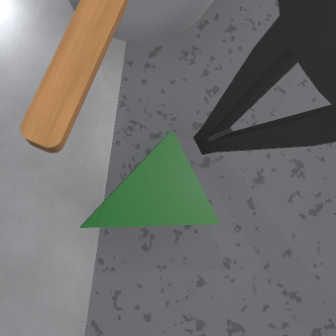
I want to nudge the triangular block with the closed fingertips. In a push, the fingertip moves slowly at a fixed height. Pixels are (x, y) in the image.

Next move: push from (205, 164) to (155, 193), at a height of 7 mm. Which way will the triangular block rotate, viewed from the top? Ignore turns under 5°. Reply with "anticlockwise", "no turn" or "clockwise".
no turn
